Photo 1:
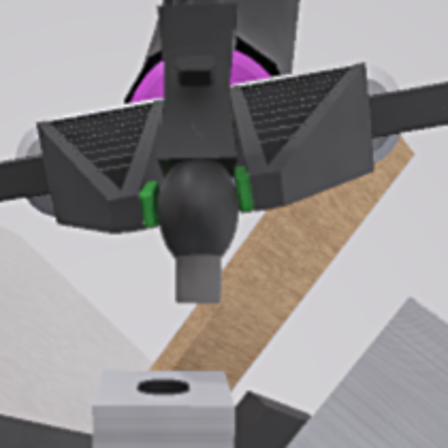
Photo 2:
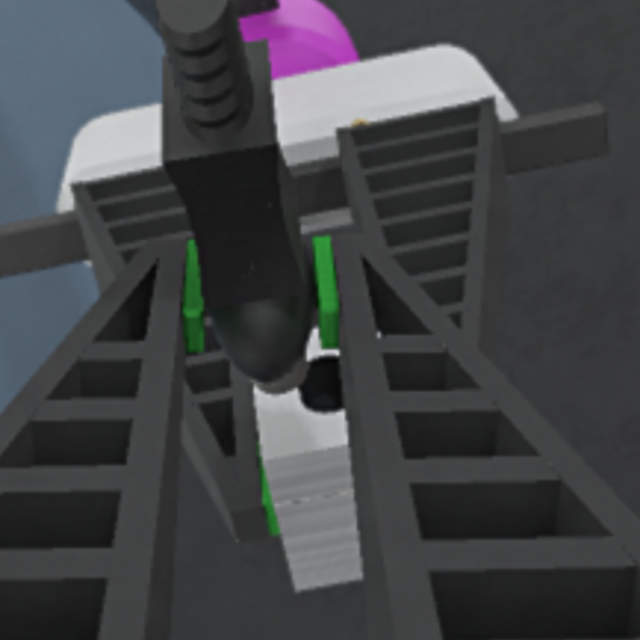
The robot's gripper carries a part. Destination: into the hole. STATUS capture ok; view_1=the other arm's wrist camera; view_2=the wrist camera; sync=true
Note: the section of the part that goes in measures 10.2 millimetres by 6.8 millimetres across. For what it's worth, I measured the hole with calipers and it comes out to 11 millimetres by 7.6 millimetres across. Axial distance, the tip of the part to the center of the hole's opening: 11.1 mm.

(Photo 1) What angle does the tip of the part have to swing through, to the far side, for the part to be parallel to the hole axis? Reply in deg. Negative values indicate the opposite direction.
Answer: 8.9

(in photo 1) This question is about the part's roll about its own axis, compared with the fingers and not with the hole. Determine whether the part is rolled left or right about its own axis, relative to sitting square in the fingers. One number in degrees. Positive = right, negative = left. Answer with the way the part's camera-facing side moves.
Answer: 1.9

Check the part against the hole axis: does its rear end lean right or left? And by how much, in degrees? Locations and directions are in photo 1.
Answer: left, 0.7°

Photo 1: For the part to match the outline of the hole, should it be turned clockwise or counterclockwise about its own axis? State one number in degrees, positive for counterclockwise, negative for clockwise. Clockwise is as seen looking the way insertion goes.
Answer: 3.5

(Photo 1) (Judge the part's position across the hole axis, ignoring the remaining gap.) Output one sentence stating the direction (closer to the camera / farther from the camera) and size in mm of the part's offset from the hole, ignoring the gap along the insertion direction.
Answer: The part is 7.2 mm farther from the camera.

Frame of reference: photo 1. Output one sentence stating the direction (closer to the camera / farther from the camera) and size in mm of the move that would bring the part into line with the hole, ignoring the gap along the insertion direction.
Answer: Move it 7.2 mm closer to the camera.

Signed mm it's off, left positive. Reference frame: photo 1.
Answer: -4.9 mm

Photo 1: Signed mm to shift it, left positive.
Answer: 4.9 mm
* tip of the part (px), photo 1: [198, 303]
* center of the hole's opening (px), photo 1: [163, 386]
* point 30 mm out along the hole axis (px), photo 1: [164, 169]
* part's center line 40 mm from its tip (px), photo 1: [198, 20]
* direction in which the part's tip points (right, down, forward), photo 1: [0.01, 0.99, 0.11]
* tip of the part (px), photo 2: [278, 362]
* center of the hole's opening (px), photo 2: [327, 383]
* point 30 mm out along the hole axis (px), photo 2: [286, 186]
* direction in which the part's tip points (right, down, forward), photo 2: [0.17, 0.74, 0.65]
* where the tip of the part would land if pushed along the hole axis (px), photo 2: [294, 430]
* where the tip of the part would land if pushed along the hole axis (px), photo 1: [197, 376]

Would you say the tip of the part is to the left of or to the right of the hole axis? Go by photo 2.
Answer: left

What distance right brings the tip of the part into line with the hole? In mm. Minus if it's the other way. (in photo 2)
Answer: 5.3

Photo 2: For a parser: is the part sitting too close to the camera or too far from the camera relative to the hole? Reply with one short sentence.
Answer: It is too close to the camera.
